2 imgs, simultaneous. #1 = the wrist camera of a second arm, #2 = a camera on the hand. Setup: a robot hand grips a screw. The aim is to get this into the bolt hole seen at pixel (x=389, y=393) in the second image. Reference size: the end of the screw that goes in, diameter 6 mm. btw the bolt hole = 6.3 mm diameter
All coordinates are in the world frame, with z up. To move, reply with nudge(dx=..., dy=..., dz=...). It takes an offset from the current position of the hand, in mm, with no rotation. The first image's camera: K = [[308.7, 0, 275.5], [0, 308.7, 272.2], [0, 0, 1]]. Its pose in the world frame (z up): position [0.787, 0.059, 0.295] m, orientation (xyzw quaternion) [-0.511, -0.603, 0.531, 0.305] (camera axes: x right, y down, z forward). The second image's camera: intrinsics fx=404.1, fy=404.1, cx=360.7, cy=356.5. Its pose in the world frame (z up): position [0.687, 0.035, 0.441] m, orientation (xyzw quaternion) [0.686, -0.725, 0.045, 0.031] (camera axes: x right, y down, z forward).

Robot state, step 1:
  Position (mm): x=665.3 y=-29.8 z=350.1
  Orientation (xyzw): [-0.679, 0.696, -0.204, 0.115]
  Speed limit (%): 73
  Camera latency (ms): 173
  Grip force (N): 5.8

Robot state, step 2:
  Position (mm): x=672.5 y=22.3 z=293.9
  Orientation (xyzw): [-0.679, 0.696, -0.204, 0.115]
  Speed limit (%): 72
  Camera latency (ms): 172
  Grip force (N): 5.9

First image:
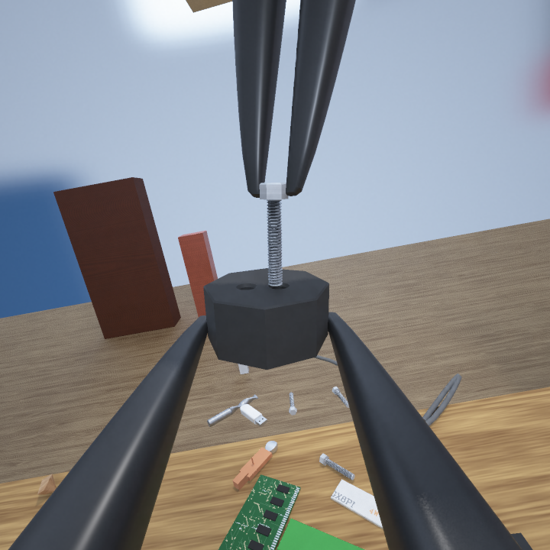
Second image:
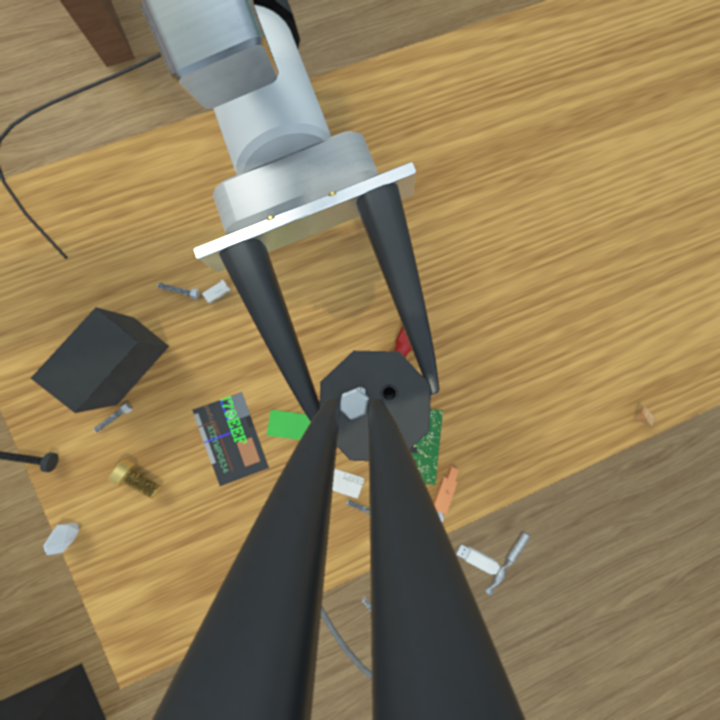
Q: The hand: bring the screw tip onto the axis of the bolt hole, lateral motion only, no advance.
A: nudge(dx=-1.0, dy=-13.1, dz=2.0)
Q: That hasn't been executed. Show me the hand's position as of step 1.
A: x=665.3 y=-29.8 z=350.1
